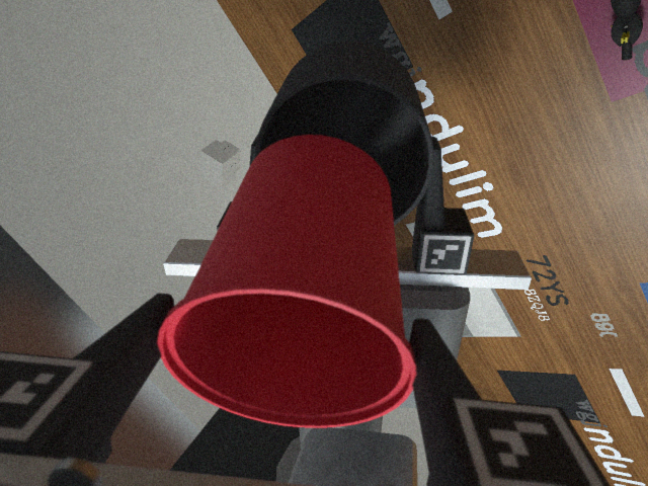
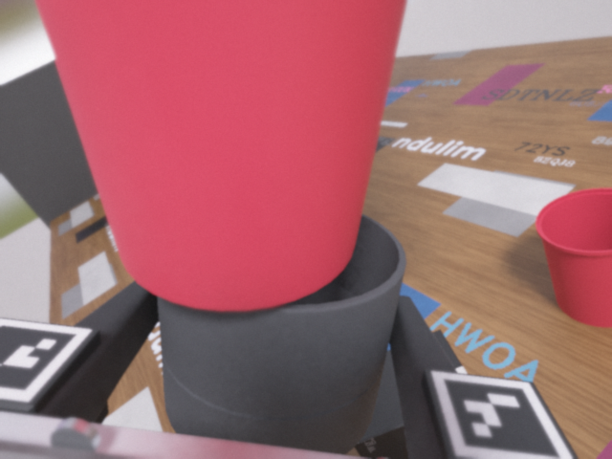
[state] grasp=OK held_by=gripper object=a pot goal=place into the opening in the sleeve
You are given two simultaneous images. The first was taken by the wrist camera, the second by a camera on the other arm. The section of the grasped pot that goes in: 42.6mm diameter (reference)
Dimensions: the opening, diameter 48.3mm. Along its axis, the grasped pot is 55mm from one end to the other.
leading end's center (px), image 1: (317, 199)
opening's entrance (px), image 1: (343, 166)
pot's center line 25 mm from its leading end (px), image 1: (305, 262)
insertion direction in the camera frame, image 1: [0.08, -0.58, 0.81]
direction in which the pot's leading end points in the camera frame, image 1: [0.10, -0.70, 0.71]
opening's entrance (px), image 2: (283, 237)
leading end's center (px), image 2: (241, 228)
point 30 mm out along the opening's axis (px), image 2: (295, 87)
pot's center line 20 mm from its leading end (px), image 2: (236, 125)
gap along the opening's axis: 5 mm
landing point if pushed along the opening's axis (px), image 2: (240, 252)
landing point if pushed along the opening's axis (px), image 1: (318, 191)
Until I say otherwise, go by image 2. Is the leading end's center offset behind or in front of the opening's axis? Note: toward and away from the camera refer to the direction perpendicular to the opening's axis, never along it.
in front
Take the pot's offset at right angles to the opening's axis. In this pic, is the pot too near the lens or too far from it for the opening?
Too near
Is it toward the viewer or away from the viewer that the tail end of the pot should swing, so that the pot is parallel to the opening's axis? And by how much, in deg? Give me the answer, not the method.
8.9° away
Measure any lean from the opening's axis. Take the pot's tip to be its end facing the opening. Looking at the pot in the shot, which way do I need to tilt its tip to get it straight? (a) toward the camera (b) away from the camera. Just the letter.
a
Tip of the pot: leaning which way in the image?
Right
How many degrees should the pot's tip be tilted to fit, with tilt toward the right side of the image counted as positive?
-2.9°
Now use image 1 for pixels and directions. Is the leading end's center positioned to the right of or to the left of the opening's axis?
left
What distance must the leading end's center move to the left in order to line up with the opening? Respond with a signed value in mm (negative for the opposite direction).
-6
